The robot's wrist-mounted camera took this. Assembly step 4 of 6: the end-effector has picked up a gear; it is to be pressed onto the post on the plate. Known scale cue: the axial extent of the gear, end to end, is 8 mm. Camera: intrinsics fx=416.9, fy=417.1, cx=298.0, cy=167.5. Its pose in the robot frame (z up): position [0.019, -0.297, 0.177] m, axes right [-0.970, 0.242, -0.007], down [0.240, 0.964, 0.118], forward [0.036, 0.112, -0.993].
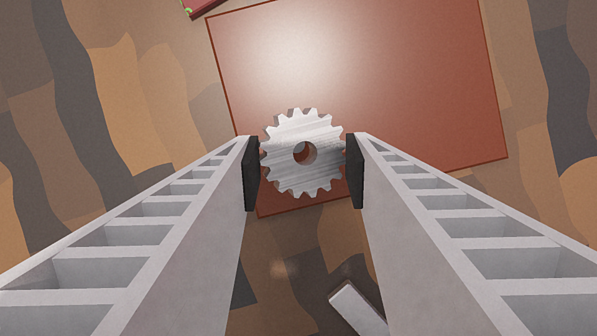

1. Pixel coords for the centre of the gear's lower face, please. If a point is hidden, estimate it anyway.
(298, 150)

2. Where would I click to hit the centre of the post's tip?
(295, 144)

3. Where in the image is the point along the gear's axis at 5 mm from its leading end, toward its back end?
(302, 152)

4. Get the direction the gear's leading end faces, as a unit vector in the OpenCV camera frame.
[-0.19, -0.12, 0.97]

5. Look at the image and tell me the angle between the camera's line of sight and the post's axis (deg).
3.6

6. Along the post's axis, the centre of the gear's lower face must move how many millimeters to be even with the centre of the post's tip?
Unclear when looking along the axis: probably 5 to 17 mm. A look from the side would help.

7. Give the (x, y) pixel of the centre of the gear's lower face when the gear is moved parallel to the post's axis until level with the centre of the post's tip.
(298, 147)

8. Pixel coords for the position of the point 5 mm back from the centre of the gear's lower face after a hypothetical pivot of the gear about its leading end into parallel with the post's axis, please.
(298, 152)

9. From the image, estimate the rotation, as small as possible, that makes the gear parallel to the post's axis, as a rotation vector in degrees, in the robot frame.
[3, 11, 0]

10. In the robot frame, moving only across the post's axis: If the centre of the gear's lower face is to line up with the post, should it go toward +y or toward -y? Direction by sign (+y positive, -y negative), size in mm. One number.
-1

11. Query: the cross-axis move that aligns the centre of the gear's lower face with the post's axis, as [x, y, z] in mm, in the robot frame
[0.5, -1.1, 0.0]

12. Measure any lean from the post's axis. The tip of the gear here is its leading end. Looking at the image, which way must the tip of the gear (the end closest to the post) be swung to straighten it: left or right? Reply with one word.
right

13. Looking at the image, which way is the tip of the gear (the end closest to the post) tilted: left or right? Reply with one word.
left

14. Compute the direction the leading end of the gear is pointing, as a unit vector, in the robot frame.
[0.19, -0.06, -0.98]

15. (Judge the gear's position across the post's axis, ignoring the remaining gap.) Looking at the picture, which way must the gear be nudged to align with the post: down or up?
Up

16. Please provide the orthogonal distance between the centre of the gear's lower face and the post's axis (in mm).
1
